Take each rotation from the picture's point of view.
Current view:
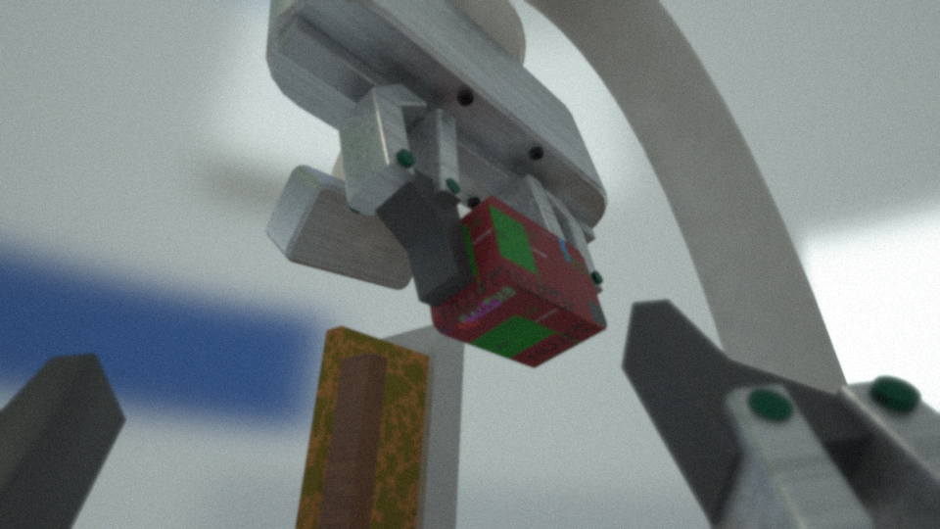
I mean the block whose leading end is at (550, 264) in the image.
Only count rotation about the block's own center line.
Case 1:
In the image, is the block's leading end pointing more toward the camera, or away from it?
toward
